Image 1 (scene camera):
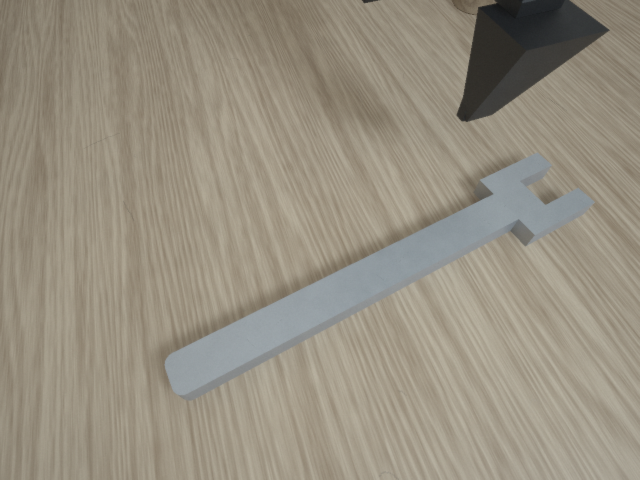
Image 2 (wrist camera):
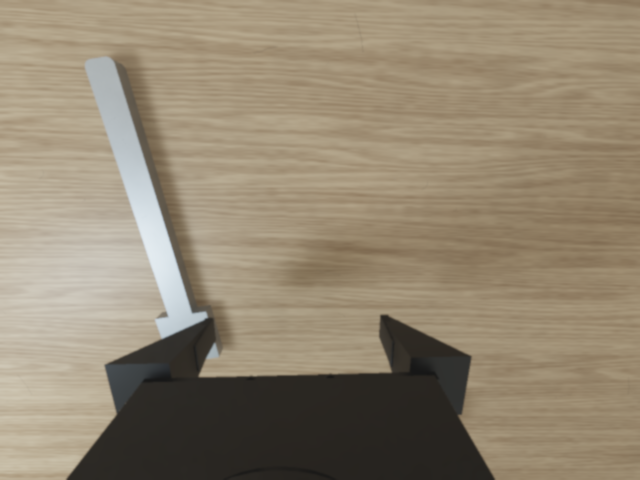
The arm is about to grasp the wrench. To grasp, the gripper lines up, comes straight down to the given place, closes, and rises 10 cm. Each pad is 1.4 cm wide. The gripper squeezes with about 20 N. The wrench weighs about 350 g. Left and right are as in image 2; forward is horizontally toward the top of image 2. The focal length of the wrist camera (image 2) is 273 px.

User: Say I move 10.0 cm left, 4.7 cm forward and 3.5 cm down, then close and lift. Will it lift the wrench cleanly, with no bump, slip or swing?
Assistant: Yes.
